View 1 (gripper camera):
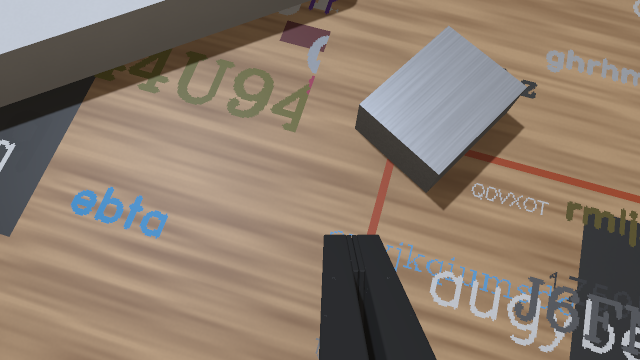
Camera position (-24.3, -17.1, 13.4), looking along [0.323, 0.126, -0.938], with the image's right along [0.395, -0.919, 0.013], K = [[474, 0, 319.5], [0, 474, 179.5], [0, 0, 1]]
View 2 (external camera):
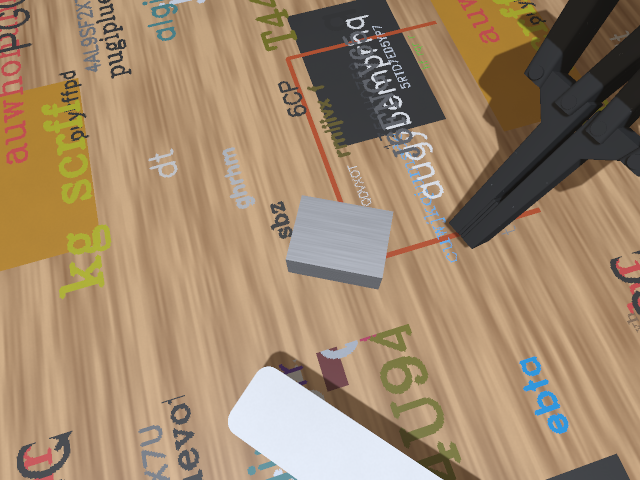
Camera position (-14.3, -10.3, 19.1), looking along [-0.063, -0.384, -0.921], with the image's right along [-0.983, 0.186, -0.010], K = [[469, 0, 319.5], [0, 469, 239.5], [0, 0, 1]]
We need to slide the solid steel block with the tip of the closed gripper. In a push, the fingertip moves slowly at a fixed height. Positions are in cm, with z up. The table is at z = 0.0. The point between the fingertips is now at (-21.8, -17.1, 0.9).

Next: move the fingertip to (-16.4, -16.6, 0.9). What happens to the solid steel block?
It slides, and turns clockwise by about 35° (seen from above).
